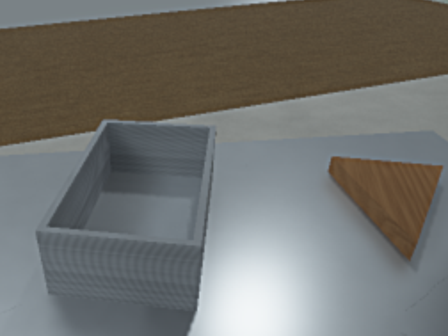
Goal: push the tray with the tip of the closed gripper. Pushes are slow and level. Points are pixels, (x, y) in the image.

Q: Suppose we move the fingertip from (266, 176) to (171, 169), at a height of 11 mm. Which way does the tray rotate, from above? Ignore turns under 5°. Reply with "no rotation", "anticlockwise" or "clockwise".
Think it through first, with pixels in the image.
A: In the image, it goes mostly left.
The center of mass is at (142, 207). Projected to the push's height, it's at (142, 213).
The push's line passes above the center of mass.
Pushing left, above the center of mass, turns it counterclockwise.
Answer: anticlockwise
